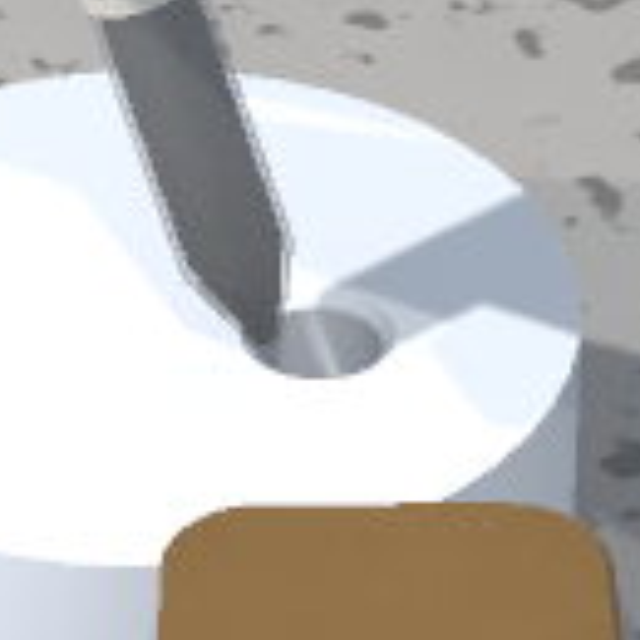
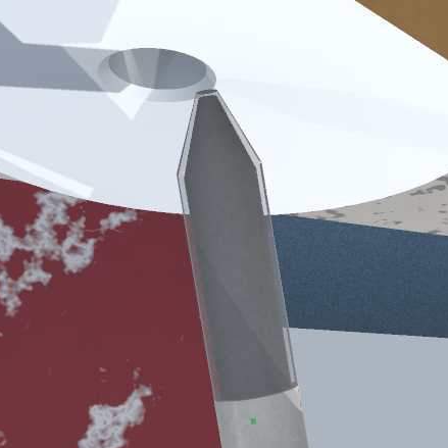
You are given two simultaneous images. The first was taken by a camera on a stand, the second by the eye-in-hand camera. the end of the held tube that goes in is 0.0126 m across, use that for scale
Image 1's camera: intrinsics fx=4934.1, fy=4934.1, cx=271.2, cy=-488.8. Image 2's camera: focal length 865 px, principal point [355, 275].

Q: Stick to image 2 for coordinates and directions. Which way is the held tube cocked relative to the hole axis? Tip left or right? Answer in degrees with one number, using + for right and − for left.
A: -11

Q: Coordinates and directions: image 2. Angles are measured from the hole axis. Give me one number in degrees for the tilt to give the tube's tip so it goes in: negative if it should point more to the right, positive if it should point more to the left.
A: -11°

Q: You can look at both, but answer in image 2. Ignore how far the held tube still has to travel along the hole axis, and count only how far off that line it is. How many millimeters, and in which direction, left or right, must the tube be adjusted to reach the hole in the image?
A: 7 mm, left

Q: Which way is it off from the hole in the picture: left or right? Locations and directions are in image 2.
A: Right

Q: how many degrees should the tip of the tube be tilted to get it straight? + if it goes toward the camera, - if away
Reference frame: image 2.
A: -15°

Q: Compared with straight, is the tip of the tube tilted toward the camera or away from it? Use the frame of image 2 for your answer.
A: The tip is tilted 15° toward the camera.
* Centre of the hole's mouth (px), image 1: [318, 333]
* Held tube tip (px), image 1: [268, 343]
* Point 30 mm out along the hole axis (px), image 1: [321, 98]
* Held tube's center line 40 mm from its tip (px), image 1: [154, 25]
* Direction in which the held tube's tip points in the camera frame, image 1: [0.30, 0.89, 0.34]
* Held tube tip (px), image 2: [206, 91]
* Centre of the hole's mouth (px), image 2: [157, 76]
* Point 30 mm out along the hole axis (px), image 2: [151, 276]
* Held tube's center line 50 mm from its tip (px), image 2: [261, 425]
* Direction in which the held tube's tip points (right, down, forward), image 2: [-0.16, -0.99, -0.04]
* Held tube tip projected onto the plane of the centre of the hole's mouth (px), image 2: [206, 80]
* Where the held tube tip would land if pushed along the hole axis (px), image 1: [268, 358]

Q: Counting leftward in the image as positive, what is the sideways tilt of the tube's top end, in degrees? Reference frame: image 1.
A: 18°

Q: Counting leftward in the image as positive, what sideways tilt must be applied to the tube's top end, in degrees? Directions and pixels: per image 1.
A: -18°
